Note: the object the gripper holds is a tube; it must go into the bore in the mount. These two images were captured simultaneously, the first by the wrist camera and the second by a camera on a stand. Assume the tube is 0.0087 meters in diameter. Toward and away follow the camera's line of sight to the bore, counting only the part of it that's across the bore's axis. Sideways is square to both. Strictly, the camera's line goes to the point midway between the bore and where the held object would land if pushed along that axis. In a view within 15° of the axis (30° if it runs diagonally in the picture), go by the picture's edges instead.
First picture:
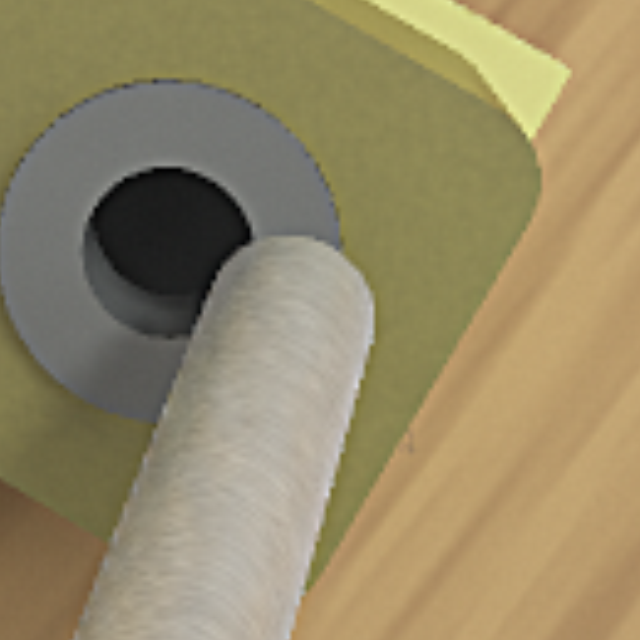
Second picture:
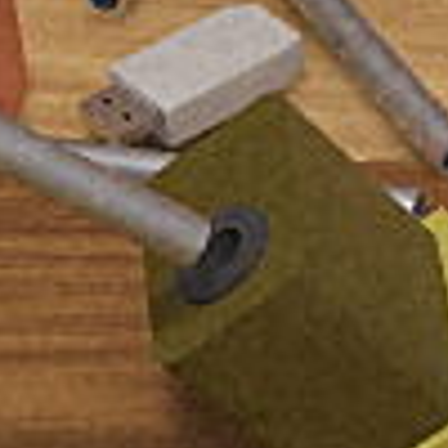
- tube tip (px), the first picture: (291, 313)
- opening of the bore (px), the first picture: (168, 252)
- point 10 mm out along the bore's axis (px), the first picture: (165, 277)
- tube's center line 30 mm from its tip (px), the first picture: (214, 543)
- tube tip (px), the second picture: (194, 242)
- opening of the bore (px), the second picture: (218, 252)
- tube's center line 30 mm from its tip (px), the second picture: (33, 161)
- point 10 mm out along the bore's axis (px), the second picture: (177, 216)
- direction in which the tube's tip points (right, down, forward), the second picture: [0.81, 0.41, 0.43]
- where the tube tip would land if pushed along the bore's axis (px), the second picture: (229, 273)
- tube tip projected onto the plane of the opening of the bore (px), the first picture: (289, 291)
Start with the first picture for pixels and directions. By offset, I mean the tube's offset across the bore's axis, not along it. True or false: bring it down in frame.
False
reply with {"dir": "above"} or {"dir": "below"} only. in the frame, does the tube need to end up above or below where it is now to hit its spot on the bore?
{"dir": "above"}
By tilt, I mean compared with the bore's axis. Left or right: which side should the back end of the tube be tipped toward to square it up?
Right
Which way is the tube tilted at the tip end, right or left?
Right
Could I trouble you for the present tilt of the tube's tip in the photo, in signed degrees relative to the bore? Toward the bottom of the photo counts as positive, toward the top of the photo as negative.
-12°
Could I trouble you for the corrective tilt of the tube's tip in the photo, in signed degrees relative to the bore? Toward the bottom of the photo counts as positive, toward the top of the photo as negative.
+12°
